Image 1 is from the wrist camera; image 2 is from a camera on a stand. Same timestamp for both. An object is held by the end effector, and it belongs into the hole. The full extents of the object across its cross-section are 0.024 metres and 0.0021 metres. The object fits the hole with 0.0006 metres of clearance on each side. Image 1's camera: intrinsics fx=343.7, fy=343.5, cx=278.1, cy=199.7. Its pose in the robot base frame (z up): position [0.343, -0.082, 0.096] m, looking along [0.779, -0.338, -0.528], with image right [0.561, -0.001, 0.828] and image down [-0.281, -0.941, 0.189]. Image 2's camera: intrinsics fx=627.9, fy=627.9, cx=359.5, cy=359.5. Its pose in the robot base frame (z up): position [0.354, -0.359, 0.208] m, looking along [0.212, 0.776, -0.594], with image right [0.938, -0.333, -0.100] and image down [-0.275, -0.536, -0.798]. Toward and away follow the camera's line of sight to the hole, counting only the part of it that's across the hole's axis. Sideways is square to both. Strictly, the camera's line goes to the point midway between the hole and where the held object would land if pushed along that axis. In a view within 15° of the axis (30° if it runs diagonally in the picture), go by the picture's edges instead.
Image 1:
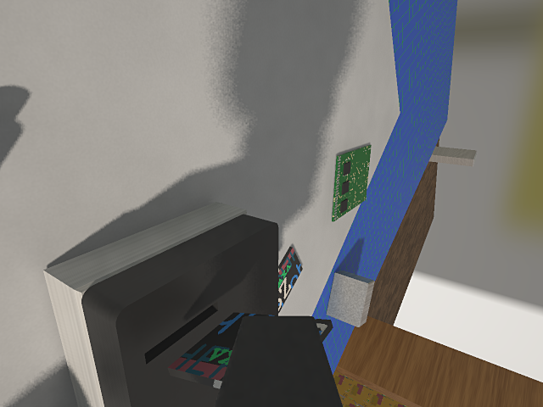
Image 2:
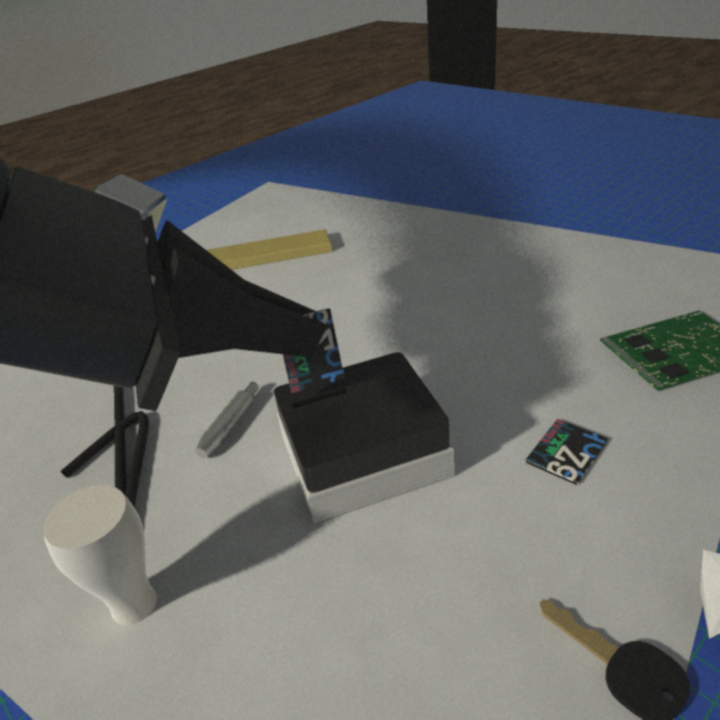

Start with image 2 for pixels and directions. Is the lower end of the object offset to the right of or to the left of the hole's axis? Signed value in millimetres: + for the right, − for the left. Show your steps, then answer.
Leading end at [318, 385], hole at [320, 398]
Gap along the axis ≈ 7.2 mm
Pushed straight in, it lands at [320, 398]
Its miss has a component of 0.5 px to the right
Scale that way ≈ 2.27 px/mm
Offset = 0.5 / 2.27 = 0.2 mm
Answer: 0.2

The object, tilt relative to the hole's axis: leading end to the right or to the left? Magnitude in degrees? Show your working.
Leading end at [318, 385]
30 mm back along its center line: [303, 319]
If it were straight, that would be at [307, 328]
The difference has a component of 2.7 px to the left
At about 2.43 px/mm, that's 2.7 / 2.43 = 1.1 mm
Its rear end leans asin(1.1 / 30) = 2° that way, so its leading end points to the right
Answer: Right, 2°

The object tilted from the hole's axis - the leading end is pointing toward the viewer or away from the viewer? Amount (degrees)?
Toward, 19°

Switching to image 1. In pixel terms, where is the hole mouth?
[185, 329]

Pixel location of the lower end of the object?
[204, 340]

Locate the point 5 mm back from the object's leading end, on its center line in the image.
[218, 342]

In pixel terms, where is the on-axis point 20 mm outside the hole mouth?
[242, 361]

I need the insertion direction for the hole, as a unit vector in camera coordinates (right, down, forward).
[-0.83, -0.19, 0.53]

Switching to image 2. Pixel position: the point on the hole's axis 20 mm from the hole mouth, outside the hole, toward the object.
[313, 361]

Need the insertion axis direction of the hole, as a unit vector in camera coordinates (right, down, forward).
[0.10, 0.80, 0.59]

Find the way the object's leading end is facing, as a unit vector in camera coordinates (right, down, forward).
[0.18, 0.94, 0.30]

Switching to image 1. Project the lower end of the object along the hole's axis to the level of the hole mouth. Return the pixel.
[185, 329]

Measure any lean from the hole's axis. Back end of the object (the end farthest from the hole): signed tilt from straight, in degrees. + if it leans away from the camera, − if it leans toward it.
-15°

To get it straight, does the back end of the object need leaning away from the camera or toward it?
Away from the camera
